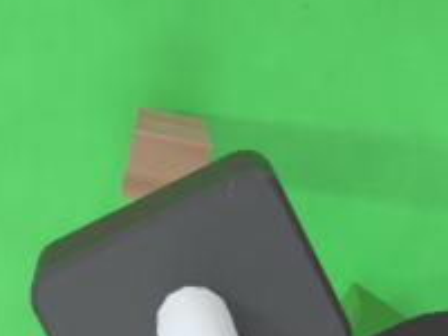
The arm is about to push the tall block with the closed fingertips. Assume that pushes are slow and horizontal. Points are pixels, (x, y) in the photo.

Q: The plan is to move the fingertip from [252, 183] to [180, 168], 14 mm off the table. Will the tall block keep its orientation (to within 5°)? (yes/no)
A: no
